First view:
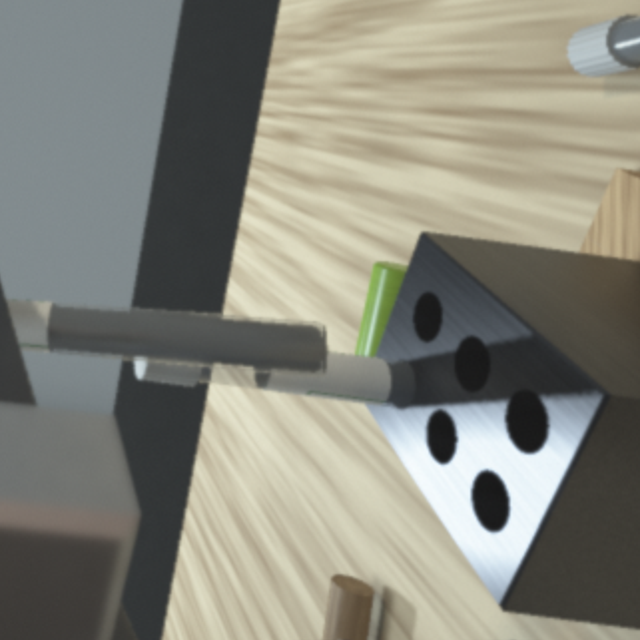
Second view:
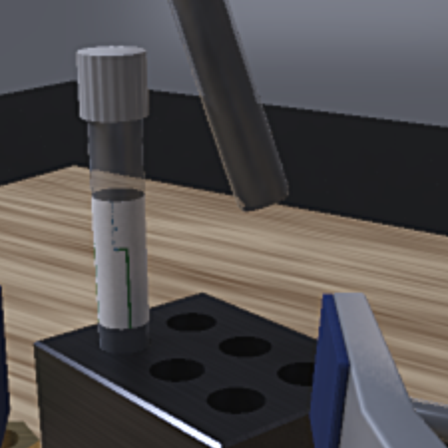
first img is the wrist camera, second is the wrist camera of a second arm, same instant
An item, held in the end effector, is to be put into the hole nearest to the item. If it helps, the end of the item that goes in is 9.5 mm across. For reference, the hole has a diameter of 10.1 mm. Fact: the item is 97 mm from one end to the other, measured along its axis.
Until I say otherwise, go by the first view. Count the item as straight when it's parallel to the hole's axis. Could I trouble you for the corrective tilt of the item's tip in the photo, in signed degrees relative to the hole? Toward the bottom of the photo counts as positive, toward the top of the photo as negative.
+3°
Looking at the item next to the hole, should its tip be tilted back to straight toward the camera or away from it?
Its tip should be tilted back away from the camera.
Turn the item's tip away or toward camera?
away
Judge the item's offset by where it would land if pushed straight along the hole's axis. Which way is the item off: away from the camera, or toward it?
toward
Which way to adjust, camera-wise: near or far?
Far.
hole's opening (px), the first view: (471, 363)
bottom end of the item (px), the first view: (324, 349)
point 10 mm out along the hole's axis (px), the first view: (416, 356)
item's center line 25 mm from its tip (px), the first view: (175, 337)
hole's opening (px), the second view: (245, 346)
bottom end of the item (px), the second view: (264, 202)
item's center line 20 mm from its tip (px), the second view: (228, 91)
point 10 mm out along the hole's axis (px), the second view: (245, 296)
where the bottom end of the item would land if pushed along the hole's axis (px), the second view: (263, 351)
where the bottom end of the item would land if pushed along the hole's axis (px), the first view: (486, 371)
